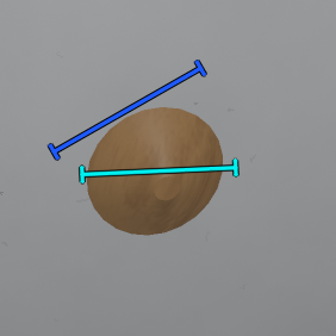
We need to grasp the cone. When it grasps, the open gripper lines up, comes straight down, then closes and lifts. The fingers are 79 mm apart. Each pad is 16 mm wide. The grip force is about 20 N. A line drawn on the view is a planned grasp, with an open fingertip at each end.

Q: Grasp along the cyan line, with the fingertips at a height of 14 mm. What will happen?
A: It slips out of the fingers as they lift.
